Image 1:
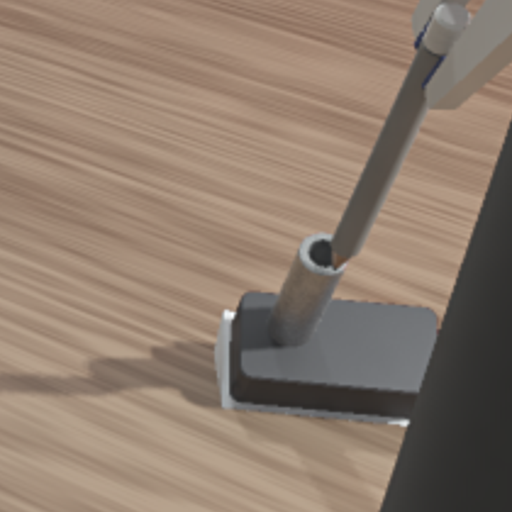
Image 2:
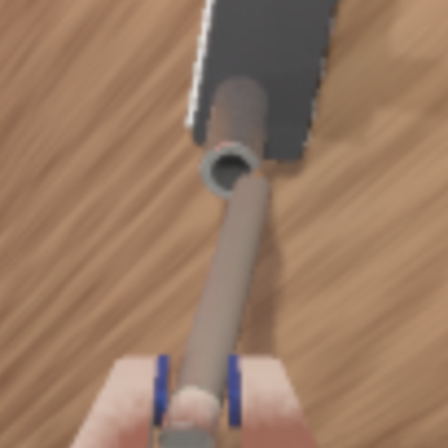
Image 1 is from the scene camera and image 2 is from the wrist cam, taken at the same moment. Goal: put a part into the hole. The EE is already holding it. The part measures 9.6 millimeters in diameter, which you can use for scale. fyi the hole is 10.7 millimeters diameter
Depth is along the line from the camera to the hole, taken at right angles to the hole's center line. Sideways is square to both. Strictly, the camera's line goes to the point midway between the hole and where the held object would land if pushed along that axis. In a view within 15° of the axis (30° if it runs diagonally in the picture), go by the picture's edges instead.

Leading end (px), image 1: (334,270)
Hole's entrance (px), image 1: (324,253)
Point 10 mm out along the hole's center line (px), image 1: (332,236)
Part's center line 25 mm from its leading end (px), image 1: (356,223)
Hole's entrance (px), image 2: (231,172)
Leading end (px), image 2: (258,170)
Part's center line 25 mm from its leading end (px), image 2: (247,212)
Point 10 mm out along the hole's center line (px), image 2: (228,189)
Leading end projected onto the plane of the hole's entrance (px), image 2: (258,167)
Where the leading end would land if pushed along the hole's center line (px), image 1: (333,272)
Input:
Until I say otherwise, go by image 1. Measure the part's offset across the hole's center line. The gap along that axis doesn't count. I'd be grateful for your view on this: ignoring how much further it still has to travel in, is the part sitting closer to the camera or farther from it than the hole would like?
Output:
closer
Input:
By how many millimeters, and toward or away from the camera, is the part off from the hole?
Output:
5 mm toward the camera.
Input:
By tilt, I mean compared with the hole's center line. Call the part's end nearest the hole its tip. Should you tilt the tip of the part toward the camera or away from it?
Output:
away
